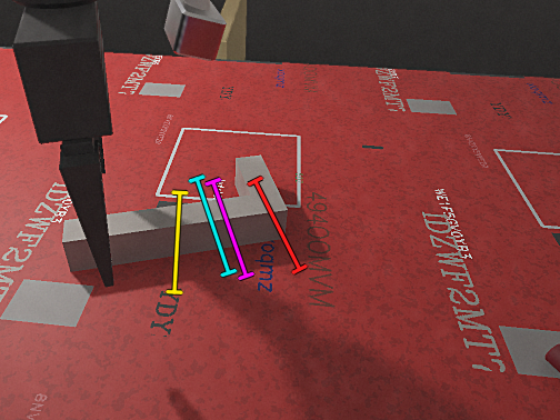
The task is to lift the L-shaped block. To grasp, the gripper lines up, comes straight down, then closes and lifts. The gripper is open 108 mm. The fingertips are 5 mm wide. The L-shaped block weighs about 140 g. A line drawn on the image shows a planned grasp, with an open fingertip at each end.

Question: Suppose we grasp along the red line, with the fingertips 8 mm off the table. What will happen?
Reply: A finger hits the L-shaped block on the way in.
